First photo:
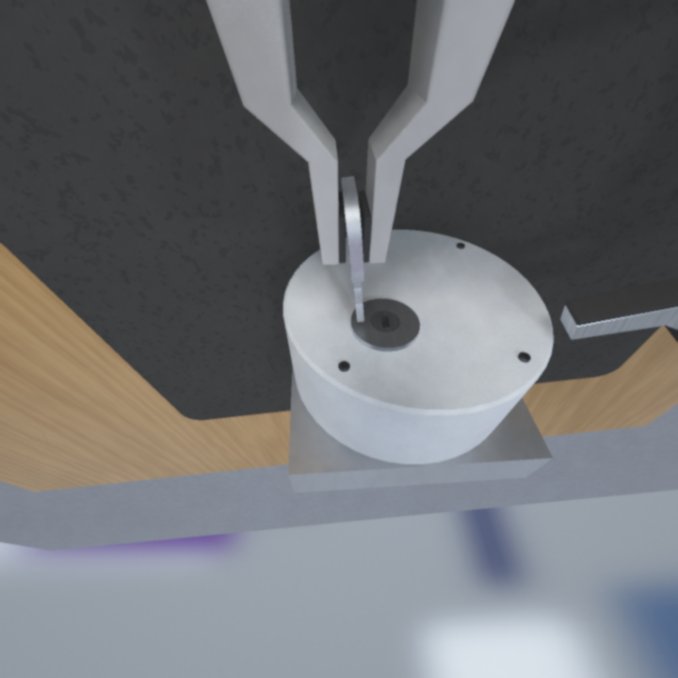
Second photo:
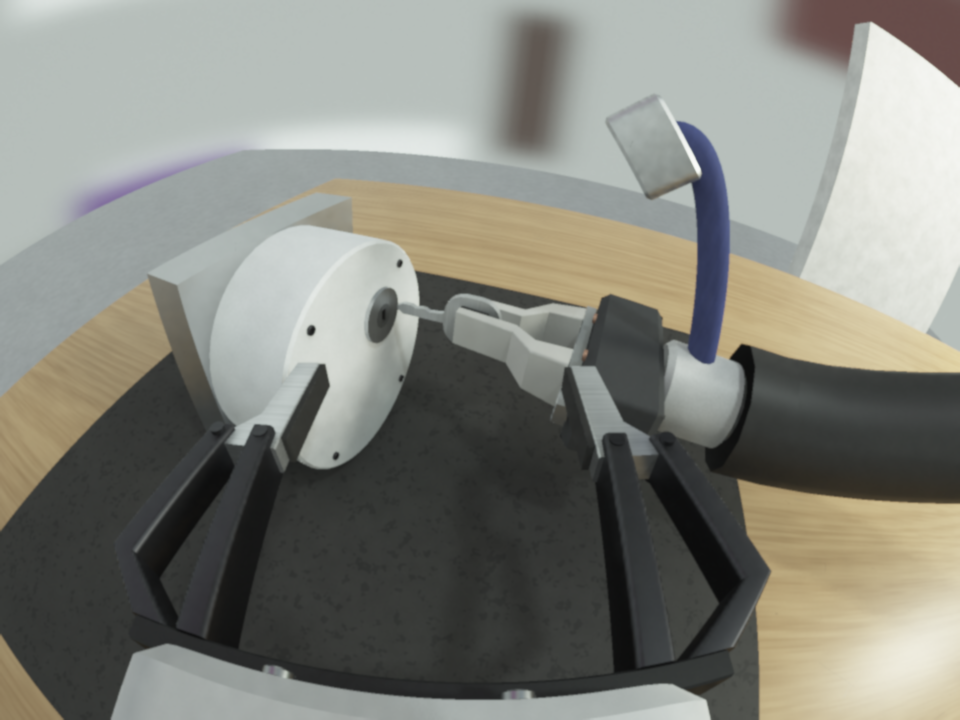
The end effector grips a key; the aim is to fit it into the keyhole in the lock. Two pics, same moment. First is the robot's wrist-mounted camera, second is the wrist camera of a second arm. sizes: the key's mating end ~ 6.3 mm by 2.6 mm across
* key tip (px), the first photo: [360, 320]
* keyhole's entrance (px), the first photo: [385, 321]
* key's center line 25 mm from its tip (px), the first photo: [355, 268]
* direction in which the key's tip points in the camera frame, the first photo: [0.11, 0.65, 0.75]
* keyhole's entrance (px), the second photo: [383, 315]
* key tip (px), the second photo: [398, 305]
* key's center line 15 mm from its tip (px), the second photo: [426, 312]
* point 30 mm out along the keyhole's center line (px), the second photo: [438, 332]
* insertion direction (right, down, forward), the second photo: [-0.93, -0.29, 0.23]
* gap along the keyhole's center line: 2.4 mm
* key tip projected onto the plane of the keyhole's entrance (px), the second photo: [394, 304]
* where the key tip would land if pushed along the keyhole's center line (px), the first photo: [360, 324]
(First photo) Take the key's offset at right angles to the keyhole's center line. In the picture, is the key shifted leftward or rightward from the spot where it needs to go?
It's shifted leftward.
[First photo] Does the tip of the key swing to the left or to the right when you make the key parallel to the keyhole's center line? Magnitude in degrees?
7° left
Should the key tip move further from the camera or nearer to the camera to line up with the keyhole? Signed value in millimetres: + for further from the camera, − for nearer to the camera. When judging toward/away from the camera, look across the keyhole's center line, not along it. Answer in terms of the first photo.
3.2
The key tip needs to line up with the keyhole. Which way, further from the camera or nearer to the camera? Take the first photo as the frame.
further
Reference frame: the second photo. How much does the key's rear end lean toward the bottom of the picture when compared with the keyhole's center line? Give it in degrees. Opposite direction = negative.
-3
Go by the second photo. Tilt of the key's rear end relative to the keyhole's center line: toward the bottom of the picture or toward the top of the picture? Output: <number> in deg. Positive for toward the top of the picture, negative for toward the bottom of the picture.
3
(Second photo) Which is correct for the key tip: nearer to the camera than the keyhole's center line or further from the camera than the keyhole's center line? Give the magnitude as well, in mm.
7.9 mm further
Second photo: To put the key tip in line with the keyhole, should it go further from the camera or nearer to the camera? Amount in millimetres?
7.9 mm nearer
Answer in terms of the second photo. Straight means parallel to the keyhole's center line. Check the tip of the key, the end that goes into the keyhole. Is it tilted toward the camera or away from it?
Toward the camera
